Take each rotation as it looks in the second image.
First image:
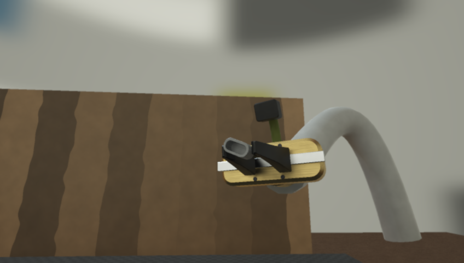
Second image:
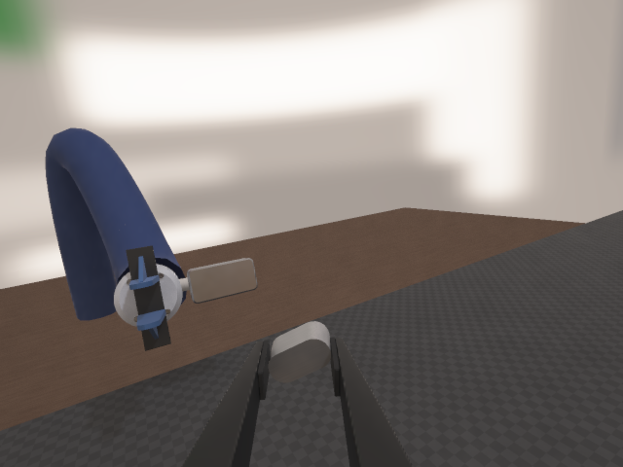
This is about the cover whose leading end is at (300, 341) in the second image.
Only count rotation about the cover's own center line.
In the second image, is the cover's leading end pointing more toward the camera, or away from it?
away
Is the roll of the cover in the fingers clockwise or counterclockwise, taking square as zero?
counterclockwise
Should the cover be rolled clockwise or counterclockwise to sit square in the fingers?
clockwise
